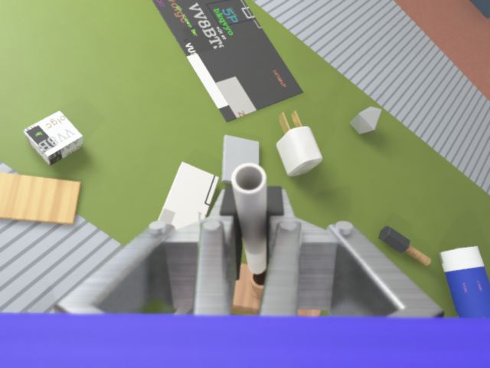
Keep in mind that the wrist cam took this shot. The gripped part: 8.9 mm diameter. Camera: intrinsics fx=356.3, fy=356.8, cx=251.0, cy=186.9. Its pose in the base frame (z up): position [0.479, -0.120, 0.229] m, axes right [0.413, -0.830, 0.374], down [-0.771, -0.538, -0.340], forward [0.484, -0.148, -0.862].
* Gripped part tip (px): (257,264)
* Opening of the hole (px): (261,276)
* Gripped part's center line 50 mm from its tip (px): (254,234)
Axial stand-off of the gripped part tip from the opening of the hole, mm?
Can't tell exactly from nearly end-on: about 12 to 33 mm. A side view would help.
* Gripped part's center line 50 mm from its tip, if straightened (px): (254,234)
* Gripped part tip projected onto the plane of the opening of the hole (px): (257,272)
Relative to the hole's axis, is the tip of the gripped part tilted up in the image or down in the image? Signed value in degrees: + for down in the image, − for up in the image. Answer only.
0
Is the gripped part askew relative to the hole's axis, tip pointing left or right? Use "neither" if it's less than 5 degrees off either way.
neither
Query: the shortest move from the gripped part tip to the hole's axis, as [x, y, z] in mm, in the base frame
[-1.2, -2.6, 1.0]
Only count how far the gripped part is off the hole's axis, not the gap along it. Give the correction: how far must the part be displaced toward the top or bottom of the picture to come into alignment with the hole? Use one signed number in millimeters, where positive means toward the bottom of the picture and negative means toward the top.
+2.2 mm
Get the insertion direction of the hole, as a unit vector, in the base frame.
[0.12, -0.39, -0.91]
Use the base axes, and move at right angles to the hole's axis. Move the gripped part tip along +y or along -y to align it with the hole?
-y
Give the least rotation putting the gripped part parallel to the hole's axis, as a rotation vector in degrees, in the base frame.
[0, 0, 0]
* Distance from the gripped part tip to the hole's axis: 3.0 mm
